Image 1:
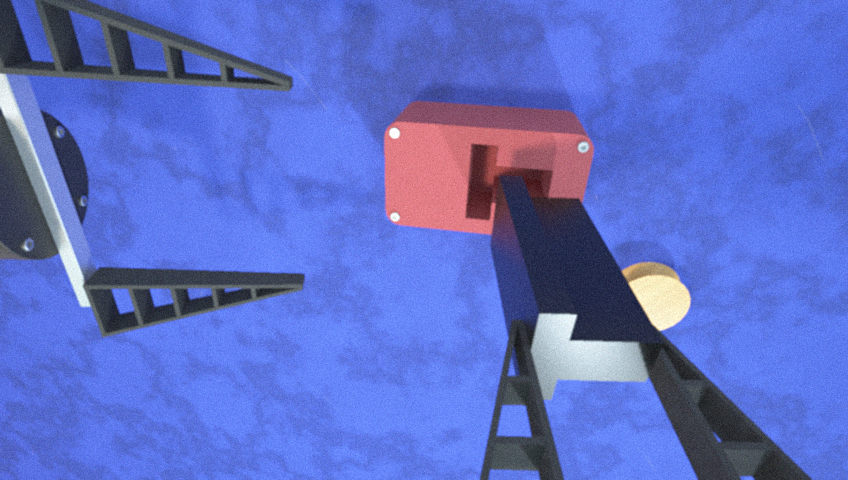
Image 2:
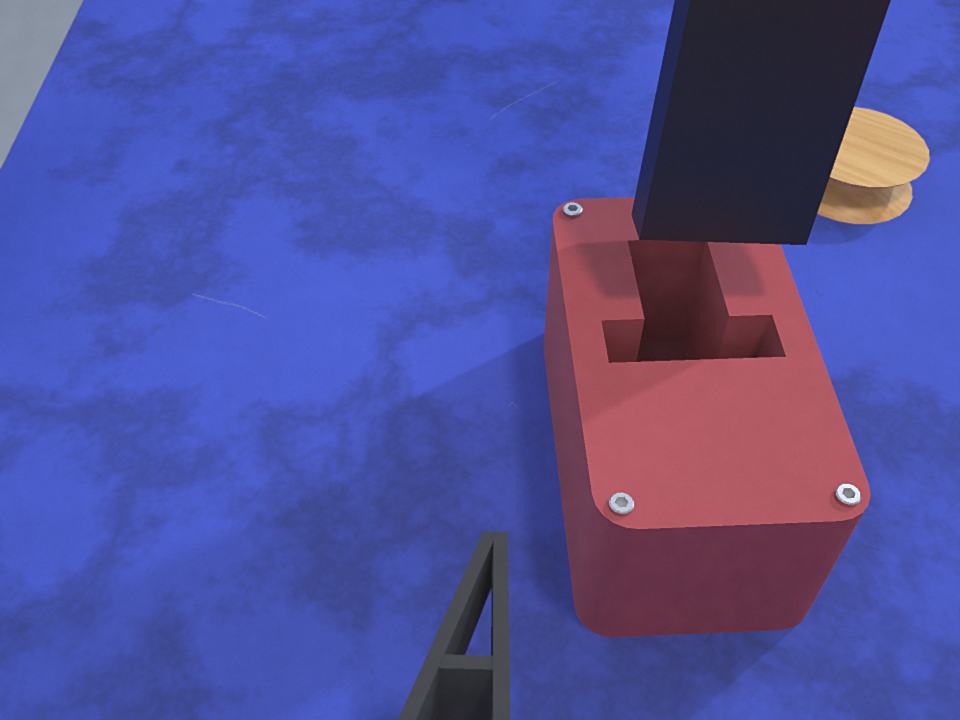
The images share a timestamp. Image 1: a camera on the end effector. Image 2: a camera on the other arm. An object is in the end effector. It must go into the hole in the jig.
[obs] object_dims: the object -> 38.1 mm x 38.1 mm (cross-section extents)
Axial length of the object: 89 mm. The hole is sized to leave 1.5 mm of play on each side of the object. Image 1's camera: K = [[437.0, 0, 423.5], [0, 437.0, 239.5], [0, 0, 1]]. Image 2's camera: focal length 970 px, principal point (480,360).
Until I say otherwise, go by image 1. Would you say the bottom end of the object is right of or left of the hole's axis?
Right

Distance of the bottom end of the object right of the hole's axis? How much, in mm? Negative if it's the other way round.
12

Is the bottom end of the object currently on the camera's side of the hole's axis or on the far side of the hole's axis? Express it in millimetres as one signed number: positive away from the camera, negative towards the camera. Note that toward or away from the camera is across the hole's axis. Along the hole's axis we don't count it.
7

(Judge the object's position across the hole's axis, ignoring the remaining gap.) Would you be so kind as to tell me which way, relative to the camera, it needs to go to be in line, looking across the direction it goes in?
Toward the camera

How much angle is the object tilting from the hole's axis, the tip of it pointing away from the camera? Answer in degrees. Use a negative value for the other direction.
-6

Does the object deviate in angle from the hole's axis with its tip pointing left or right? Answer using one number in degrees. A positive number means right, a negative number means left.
-8

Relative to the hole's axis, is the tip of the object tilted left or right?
Left
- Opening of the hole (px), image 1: (508,186)
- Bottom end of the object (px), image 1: (534,213)
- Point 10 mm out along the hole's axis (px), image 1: (508,193)
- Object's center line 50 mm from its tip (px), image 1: (560,280)
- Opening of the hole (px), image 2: (681,296)
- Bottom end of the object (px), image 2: (703,197)
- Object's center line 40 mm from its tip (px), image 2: (745,32)
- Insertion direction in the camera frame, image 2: [0.00, 0.65, 0.76]
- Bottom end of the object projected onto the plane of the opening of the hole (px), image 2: (690,259)
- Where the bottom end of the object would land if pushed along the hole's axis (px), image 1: (532,196)
